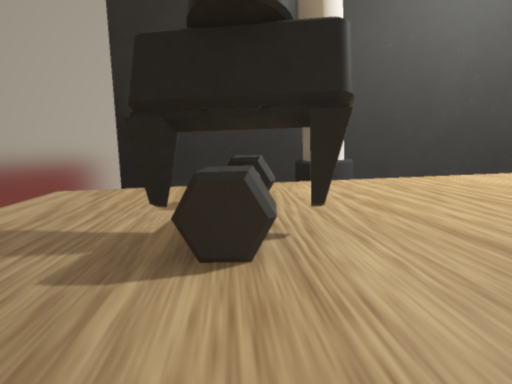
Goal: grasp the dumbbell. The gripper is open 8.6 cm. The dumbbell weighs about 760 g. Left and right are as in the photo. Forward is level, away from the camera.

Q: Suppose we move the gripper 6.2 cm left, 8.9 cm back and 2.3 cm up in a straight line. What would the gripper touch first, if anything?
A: The dumbbell
